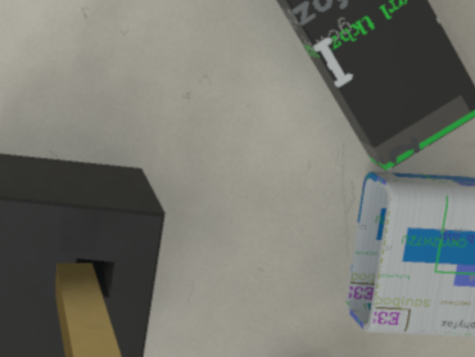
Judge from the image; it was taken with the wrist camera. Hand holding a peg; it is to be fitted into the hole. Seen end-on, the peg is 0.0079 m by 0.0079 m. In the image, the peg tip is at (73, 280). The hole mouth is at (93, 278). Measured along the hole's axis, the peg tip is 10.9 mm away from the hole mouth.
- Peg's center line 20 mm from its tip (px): (81, 312)
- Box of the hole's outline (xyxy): [71, 258, 114, 297]
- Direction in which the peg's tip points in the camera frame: [-0.02, -0.19, 0.98]
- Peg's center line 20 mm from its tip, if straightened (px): (79, 317)
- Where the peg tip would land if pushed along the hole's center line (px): (71, 262)
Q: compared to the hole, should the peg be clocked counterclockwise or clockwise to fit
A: clockwise
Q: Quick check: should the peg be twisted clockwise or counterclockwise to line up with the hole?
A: clockwise
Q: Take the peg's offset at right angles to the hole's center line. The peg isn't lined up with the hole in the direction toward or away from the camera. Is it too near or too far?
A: Too near
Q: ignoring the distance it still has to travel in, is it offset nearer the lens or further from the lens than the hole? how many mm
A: nearer the lens, 4.7 mm
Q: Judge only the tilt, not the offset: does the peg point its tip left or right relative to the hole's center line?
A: Left
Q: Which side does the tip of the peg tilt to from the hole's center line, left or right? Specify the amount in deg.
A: 2° left
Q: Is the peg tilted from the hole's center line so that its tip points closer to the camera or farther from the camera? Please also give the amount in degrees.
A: 3° farther
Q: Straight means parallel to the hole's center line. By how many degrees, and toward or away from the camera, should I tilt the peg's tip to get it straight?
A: 3 degrees, toward the camera.
